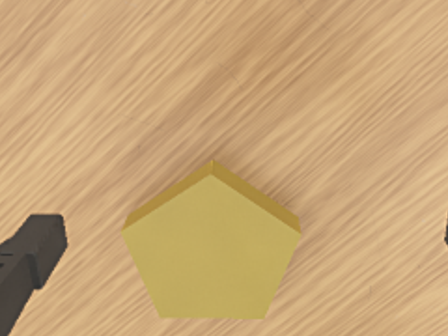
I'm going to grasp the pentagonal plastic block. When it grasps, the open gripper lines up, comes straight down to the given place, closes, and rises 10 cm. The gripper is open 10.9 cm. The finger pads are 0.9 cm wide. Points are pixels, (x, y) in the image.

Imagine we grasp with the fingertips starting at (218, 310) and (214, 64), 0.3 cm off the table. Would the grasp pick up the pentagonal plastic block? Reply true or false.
true
